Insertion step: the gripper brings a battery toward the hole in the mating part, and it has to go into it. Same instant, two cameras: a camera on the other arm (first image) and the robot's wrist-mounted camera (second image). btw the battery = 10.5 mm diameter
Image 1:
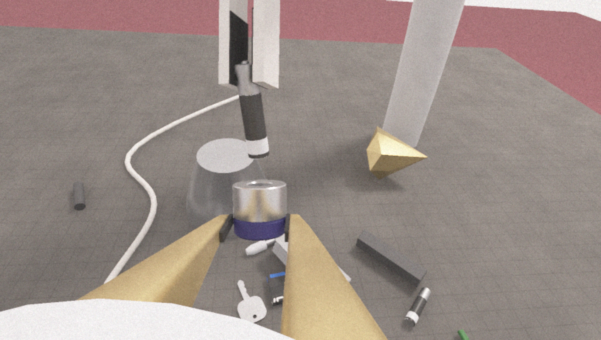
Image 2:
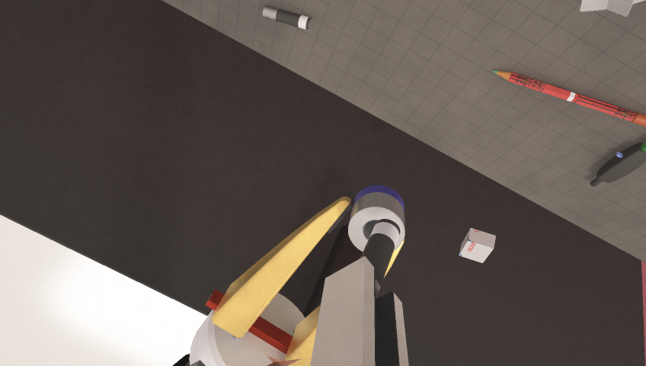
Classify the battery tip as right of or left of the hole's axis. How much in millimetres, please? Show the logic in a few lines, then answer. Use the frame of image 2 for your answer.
Tip at (387, 228), hole at (376, 232)
Gap along the axis ≈ 12.3 mm
Pushed straight in, it lands at (388, 213)
Its miss has a component of 10.9 px right
Scale that way ≈ 2.31 px/mm
Offset = 10.9 / 2.31 = 4.7 mm
Answer: Right, 4.7 mm

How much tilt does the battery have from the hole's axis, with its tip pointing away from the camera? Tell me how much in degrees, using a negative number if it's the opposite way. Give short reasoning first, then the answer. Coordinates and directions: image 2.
Tip at (387, 228)
20 mm back along its center line: (373, 262)
If it were straight, that would be at (386, 257)
The difference has a component of 7.6 px away from the camera
At about 2.27 px/mm, that's 7.6 / 2.27 = 3.3 mm
Its tail end leans asin(3.3 / 20) = 9° that way, so its tip points towards the camera
Answer: -9

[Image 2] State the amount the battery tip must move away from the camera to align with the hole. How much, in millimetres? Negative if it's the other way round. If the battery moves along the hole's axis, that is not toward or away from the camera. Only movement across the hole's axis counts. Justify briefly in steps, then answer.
Image 2: tip at (387, 228), hole at (376, 232)
Image 1: tip at (259, 155), hole at (259, 183)
Let g be the gap along the axis, d the offset away from image 2's camera, and s the offset to the right in image 2
s ≈ 4.7 mm
In image 2 it looks -2.0 mm out along the axis: 0.53 g + 0.85 d - 0.02 s = -2.0
In image 1 it looks 14.0 mm out along the axis: 0.99 g - 0.15 d + 0.07 s = 14.0
Solving: g = 12.3 mm, d = -9.9 mm
Answer: 9.9
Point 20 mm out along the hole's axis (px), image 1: (258, 141)
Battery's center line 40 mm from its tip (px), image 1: (246, 73)
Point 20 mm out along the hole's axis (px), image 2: (373, 258)
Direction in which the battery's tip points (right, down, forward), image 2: [0.37, -0.54, 0.76]
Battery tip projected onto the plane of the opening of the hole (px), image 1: (259, 180)

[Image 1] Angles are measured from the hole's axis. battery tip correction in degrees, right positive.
-7

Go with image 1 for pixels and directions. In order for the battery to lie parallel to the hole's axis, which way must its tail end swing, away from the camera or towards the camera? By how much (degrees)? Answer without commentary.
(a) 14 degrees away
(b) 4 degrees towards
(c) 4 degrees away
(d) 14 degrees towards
a

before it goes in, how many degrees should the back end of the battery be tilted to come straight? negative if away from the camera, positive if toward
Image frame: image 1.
-14°

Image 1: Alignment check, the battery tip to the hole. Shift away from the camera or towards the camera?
Towards

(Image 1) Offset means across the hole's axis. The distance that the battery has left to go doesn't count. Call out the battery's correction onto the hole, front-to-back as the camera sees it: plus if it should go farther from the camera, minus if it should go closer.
-10.9 mm
